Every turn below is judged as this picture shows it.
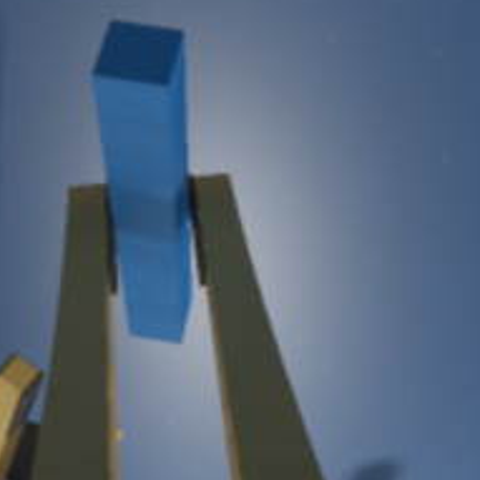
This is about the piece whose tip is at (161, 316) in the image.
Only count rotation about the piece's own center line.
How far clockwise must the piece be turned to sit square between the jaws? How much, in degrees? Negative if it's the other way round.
-17
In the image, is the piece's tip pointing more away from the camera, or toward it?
away
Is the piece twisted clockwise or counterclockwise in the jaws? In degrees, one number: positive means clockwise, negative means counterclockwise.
17
